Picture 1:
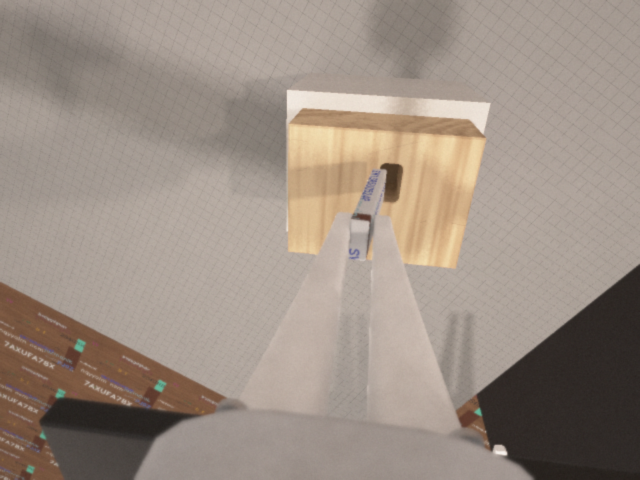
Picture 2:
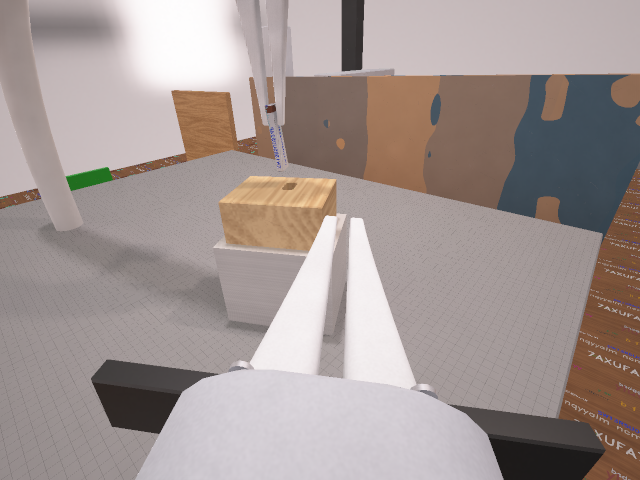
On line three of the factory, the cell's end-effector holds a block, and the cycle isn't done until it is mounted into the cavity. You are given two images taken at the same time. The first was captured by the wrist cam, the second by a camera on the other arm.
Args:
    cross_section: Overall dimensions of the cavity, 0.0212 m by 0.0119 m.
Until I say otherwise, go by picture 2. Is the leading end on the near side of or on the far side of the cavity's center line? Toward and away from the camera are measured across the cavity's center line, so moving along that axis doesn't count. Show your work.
Picture 2: leading end at [283, 169], cavity at [289, 185]
Picture 1: leading end at [378, 184], cavity at [389, 183]
Let g be the gap along the axis, d the offset away from picture 2's camera, and s the offset to the right in picture 2
s ≈ -4.6 mm
In picture 2 it looks 16.9 mm out along the axis: 0.94 g + 0.34 d = 16.9
In picture 1 it looks 0.1 mm out along the axis: 0.34 g - 0.93 d - 0.14 s = 0.1
Solving: g = 15.7 mm, d = 6.3 mm
Final answer: far side
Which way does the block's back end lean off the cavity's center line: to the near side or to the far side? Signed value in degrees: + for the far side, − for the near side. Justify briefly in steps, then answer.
If it were straight, the block would be seen about 73° from end-on
It's seen about 76° from end-on
Its back end leans 76 - 73 = 3° to the far side, so its leading end points to the near side
Final answer: +3
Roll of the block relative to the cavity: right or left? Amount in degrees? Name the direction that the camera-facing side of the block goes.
right, 1°
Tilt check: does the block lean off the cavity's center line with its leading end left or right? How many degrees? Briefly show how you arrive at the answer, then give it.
Leading end at [283, 169]
50 mm back along its center line: [273, 116]
If it were straight, that would be at [278, 116]
The difference has a component of 5.9 px left
At about 1.09 px/mm, that's 5.9 / 1.09 = 5.4 mm
Its back end leans asin(5.4 / 50) = 6° that way, so its leading end points right
Final answer: right, 6°
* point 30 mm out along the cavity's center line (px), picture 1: [391, 206]
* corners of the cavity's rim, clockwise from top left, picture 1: [380, 162], [404, 164], [398, 203], [376, 201]
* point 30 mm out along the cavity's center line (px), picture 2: [287, 156]
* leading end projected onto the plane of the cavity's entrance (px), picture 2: [284, 184]
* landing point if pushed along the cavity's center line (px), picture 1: [378, 174]
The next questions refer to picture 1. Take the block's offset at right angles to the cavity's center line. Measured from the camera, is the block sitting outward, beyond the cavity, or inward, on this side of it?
Inward
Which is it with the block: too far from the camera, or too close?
Too close to the camera, 5.4 mm.
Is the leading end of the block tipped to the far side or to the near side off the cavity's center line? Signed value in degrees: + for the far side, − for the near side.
+1
